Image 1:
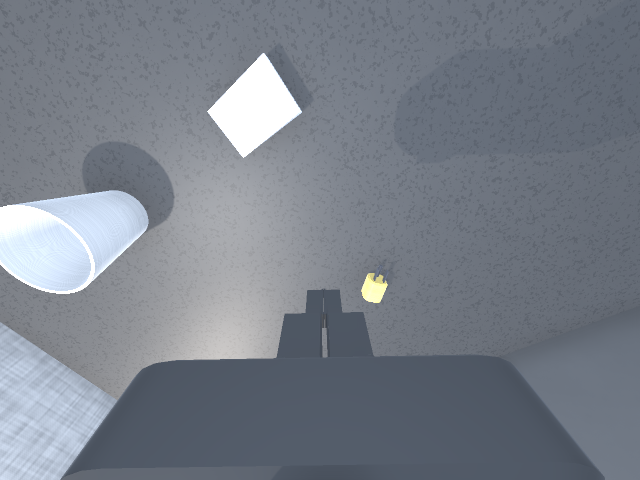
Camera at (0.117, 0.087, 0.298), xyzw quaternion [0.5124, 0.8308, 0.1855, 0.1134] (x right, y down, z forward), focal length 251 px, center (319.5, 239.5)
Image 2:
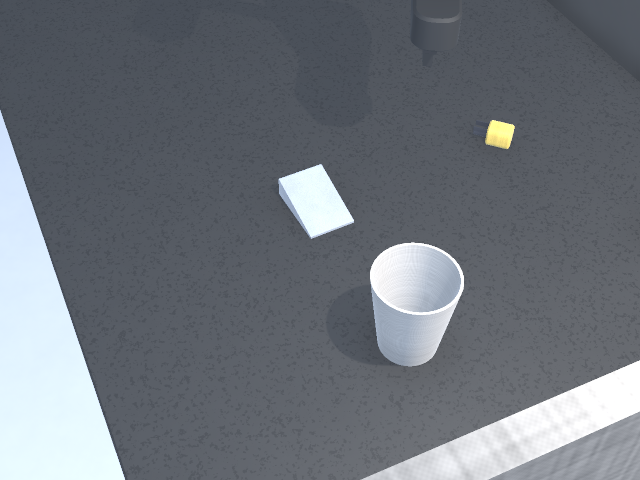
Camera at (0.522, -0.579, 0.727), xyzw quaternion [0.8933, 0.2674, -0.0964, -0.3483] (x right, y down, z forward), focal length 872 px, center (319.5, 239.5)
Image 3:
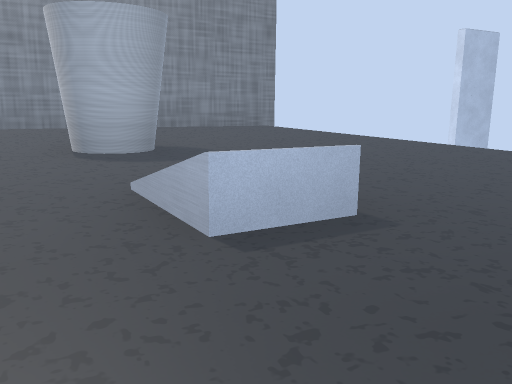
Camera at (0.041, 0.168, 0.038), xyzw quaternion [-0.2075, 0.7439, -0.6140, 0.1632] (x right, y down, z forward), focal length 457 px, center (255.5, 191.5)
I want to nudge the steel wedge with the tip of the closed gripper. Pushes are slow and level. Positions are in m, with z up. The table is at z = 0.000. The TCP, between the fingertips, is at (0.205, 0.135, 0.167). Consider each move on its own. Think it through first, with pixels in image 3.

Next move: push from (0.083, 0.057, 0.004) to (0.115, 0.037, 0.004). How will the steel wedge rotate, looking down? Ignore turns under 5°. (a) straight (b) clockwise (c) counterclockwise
Center of mass: (244, 183)
Path: (330, 231) to (265, 203)
The line of the push goes through the center of mass.
That leaves almost no lever to turn it.
Answer: a

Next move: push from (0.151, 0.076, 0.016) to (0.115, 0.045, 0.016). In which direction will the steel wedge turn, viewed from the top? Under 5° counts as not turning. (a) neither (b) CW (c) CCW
Center of mass: (244, 183)
Path: (95, 175) to (251, 173)
Looking along the push, its line passes 0.022 m right of the center of mass.
Pushing on the right turns it counterclockwise.
Answer: c

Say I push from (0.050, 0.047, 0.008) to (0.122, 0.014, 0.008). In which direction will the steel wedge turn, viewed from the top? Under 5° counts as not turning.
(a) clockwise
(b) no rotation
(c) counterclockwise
Center of mass: (244, 183)
Path: (472, 228) to (279, 181)
Looking along the push, its line passes 0.016 m right of the center of mass.
Pushing on the right turns it counterclockwise.
Answer: c
